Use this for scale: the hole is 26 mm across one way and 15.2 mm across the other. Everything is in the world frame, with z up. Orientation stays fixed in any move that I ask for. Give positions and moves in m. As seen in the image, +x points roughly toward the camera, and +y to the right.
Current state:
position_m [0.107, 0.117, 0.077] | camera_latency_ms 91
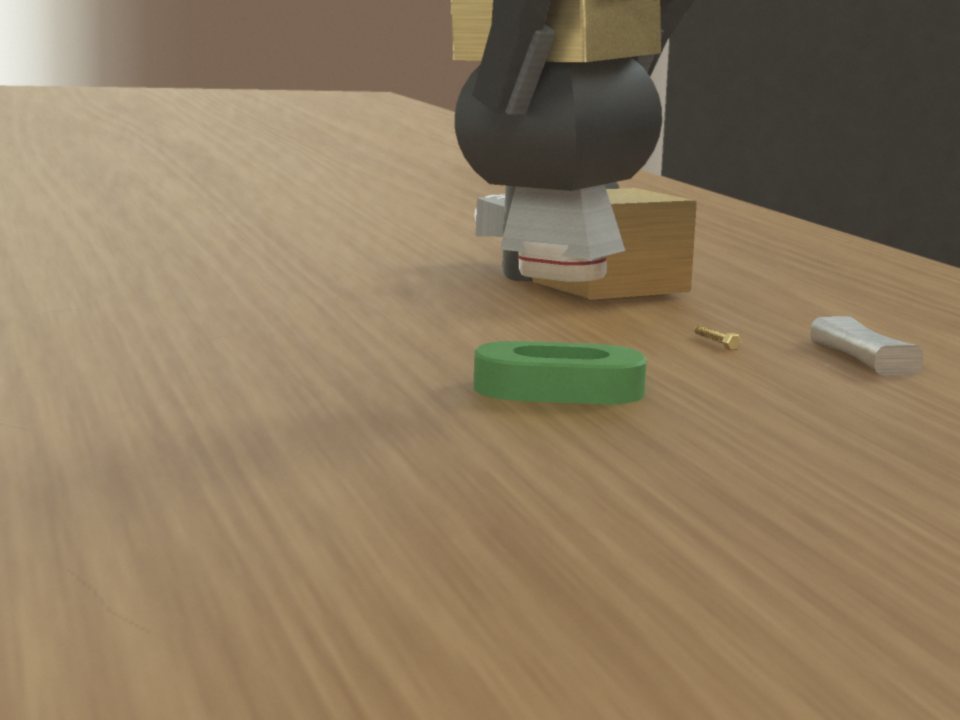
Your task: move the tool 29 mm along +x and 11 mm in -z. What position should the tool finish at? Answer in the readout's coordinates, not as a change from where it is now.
[0.136, 0.117, 0.066]
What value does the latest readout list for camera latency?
91 ms
